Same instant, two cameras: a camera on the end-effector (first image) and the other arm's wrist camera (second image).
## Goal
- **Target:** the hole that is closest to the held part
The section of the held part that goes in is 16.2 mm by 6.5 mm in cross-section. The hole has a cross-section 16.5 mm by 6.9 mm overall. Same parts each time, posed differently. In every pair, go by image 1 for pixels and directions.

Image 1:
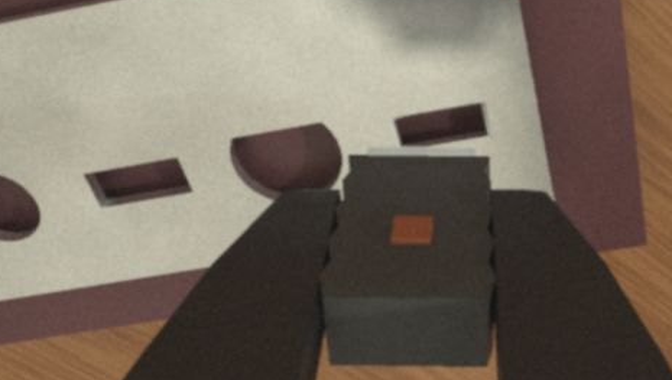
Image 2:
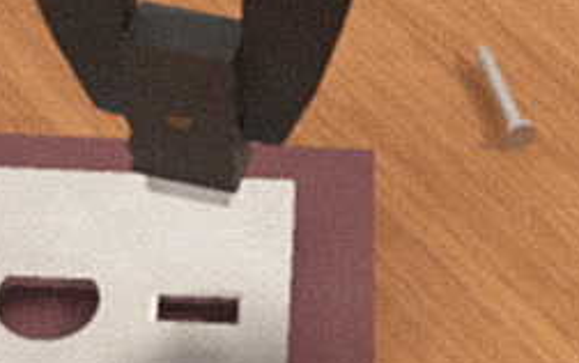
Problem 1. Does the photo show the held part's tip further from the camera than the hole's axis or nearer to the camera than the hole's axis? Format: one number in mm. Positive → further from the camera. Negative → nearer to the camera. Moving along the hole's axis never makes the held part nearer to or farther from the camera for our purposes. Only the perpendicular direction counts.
-7.8
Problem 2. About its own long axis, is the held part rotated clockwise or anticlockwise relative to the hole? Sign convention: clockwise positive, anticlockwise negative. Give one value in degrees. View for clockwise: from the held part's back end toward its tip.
12
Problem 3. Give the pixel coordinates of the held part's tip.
(421, 164)

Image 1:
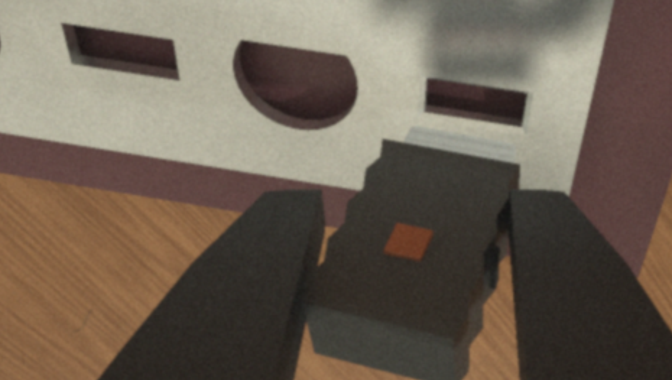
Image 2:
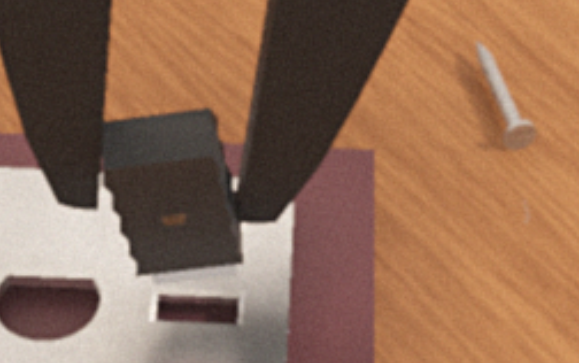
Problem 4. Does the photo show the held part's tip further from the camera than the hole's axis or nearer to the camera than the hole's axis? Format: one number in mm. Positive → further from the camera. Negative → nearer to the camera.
0.0
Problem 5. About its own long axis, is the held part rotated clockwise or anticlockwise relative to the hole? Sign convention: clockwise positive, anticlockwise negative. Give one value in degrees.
-5
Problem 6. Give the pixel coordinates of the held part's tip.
(464, 149)
